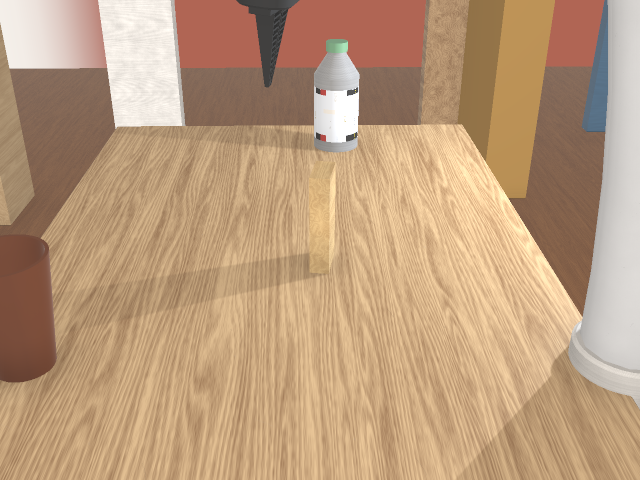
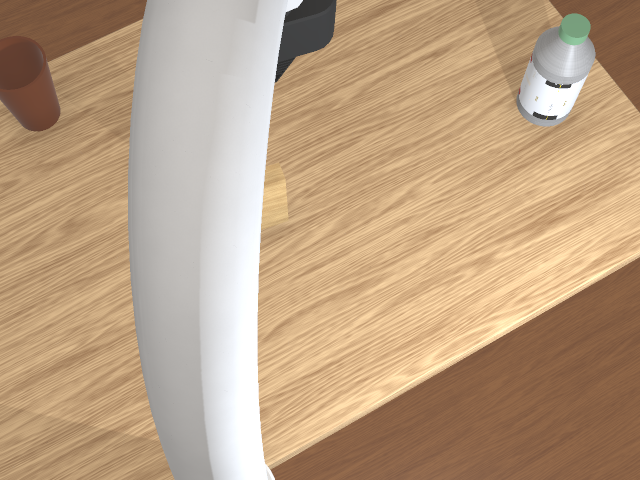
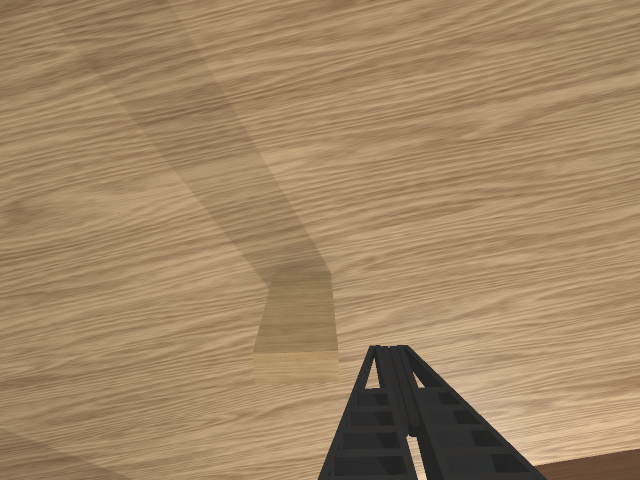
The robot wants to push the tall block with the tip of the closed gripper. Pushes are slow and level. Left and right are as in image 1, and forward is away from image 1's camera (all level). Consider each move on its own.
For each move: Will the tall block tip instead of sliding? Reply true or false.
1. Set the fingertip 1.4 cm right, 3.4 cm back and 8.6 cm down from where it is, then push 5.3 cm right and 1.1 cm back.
true
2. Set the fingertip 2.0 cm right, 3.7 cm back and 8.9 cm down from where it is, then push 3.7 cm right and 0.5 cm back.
true
